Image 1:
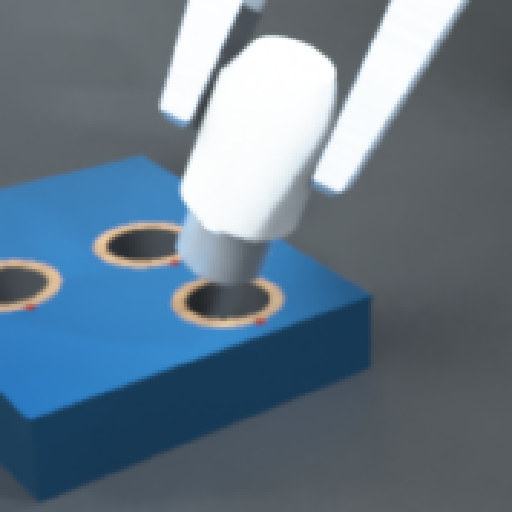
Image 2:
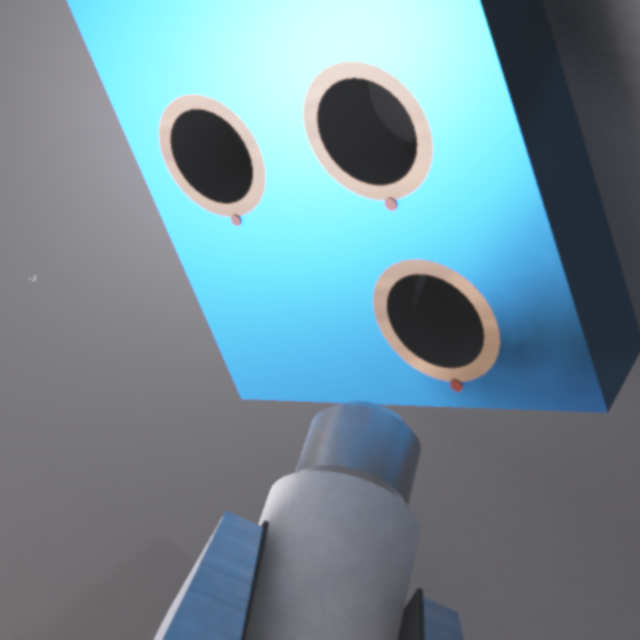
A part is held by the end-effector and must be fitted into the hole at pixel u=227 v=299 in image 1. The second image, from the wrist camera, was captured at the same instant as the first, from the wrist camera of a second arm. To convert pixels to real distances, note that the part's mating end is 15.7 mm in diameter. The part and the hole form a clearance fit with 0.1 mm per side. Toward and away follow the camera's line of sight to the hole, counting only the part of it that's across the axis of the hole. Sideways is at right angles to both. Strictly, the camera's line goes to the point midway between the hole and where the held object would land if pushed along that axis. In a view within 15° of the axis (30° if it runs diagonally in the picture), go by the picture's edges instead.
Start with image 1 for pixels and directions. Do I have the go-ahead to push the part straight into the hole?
No. Swing the part's rear end 18.2 degrees left and 10.5 degrees away from the camera, pivoting on its tip. Move the part 1.5 mm right and 11.1 mm away from the camera. Then push it straight in.

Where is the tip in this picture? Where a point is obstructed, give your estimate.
(218, 265)

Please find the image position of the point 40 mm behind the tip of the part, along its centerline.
(288, 74)

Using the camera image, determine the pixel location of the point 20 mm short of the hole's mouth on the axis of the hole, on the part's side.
(223, 202)

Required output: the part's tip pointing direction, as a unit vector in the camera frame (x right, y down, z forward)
[-0.40, 0.77, 0.49]

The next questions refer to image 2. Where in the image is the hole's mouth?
(434, 321)

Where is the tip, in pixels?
(369, 424)

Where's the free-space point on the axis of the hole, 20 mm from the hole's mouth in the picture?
(362, 405)

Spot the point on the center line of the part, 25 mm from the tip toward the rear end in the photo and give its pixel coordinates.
(321, 597)

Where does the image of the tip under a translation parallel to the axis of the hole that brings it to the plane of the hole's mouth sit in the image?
(413, 372)

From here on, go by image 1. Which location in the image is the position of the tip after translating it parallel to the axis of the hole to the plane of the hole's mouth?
(220, 329)
